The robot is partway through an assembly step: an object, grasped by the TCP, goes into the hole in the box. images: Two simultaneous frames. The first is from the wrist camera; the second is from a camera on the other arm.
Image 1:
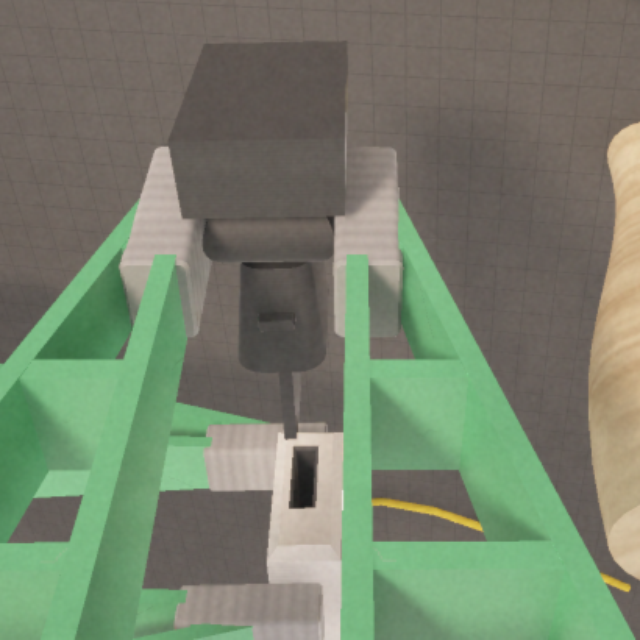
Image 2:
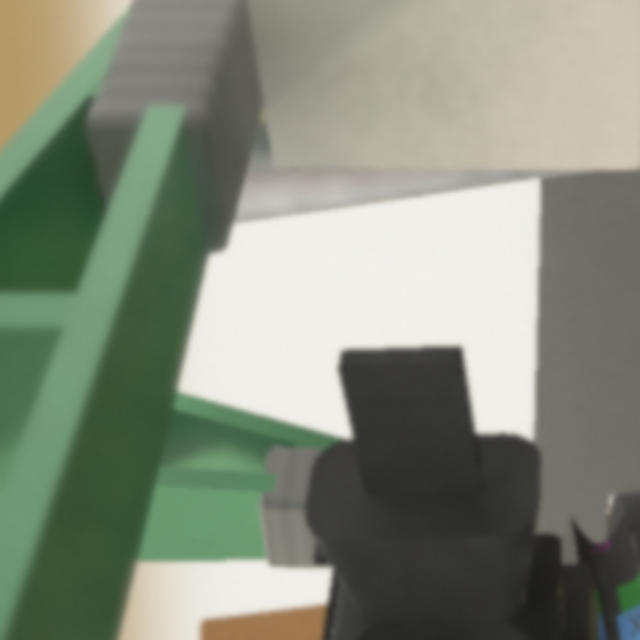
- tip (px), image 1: (293, 414)
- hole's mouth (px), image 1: (304, 475)
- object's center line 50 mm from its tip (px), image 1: (274, 175)
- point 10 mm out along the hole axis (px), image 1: (302, 443)
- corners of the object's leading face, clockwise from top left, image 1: (289, 391), (300, 391), (297, 439), (285, 439)
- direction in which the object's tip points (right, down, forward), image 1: [0.02, 0.85, 0.53]
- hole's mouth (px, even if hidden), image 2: (490, 138)
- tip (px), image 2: (399, 354)
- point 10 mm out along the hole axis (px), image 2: (494, 215)
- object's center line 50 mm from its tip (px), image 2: (451, 631)
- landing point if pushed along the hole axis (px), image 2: (376, 140)
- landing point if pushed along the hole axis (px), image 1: (300, 518)

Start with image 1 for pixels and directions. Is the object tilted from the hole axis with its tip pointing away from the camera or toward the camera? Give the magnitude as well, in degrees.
toward, 3°

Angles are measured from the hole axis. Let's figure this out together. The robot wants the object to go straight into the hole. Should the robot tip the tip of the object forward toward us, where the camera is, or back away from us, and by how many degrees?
Back away from us, 3 degrees.

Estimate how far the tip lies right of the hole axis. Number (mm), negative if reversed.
-1.3

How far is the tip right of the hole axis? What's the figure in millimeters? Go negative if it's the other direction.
-1.3

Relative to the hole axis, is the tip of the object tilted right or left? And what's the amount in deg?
0°

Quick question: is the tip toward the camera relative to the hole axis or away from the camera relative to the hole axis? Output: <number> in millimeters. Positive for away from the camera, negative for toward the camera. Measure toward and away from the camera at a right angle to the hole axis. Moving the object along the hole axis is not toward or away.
-10.6

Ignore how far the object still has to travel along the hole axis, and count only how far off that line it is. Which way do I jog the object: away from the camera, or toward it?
away
